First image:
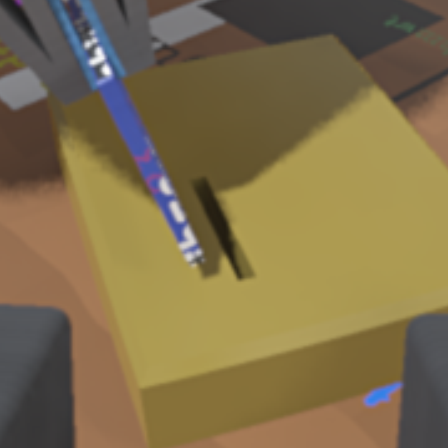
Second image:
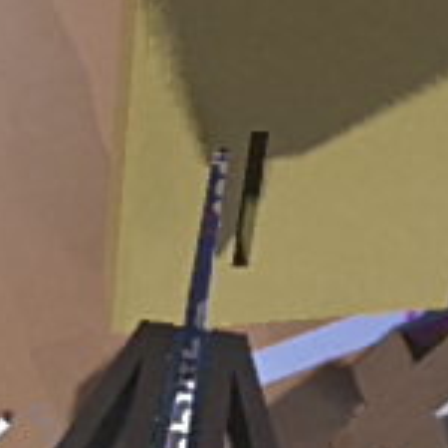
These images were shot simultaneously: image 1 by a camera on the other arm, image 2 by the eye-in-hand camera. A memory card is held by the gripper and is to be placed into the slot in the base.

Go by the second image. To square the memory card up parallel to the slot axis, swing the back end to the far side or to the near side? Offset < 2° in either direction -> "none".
far side
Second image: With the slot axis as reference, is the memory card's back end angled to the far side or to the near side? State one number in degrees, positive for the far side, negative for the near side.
-7
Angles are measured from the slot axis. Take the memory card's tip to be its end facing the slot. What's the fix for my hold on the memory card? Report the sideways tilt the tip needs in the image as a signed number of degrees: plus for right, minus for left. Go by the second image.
-15°
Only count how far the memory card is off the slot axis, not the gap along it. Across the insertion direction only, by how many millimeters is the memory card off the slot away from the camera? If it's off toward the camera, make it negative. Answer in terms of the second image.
-2.7 mm
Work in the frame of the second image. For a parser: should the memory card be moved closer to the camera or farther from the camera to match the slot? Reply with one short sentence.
It should be moved farther from the camera.
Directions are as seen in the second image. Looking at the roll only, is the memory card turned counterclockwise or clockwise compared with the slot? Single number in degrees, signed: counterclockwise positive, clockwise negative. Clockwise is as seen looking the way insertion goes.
0
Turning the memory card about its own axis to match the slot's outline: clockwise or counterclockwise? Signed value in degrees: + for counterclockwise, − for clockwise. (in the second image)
0
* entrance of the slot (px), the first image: (220, 225)
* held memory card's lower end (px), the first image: (175, 212)
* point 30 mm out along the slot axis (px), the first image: (211, 46)
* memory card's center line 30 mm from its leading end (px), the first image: (93, 46)
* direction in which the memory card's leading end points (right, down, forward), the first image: [0.31, 0.75, 0.58]
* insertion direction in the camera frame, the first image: [0.04, 0.83, 0.55]
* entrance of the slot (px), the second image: (249, 202)
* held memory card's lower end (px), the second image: (212, 218)
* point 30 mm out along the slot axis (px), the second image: (305, 346)
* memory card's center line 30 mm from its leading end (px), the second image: (187, 369)
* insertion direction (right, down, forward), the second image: [-0.24, -0.47, 0.85]
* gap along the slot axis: 4.0 mm
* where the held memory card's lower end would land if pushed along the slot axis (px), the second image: (206, 202)
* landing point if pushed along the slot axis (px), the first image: (177, 233)
